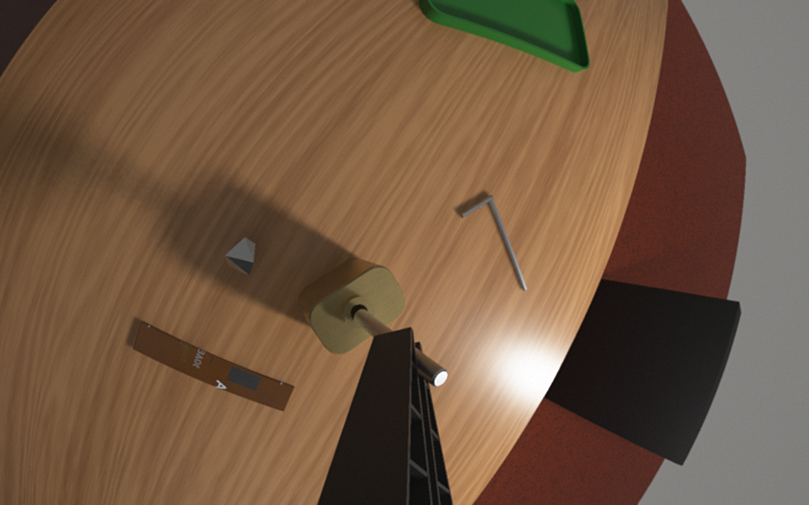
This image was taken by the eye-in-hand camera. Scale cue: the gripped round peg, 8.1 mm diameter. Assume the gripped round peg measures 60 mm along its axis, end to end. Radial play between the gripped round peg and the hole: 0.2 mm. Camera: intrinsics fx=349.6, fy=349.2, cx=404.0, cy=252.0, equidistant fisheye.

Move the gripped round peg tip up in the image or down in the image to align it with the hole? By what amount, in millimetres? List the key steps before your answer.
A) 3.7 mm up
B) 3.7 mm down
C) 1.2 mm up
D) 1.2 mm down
Leading end at (360, 315), hole at (359, 312)
Gap along the axis ≈ 1.2 mm
Pushed straight in, it lands at (359, 315)
Its miss has a component of 2.3 px down in the image
Scale that way ≈ 1.91 px/mm
Offset = 2.3 / 1.91 = 1.2 mm
=> C
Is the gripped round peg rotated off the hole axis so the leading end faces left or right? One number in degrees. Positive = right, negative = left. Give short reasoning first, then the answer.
Leading end at (360, 315)
50 mm back along its center line: (424, 366)
If it were straight, that would be at (399, 348)
The difference has a component of 29.0 px right
At about 2.39 px/mm, that's 29.0 / 2.39 = 12.1 mm
Its tail end leans asin(12.1 / 50) = 14° that way, so its leading end points left
=> -14
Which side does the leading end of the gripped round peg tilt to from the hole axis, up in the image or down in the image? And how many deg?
12 degrees up
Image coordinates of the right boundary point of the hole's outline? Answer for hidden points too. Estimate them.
(367, 312)
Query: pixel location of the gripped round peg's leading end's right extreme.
(365, 314)
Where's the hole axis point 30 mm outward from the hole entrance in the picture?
(379, 329)
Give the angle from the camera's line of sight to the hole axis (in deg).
22
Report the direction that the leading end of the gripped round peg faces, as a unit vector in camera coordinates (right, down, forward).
[-0.60, -0.28, 0.75]
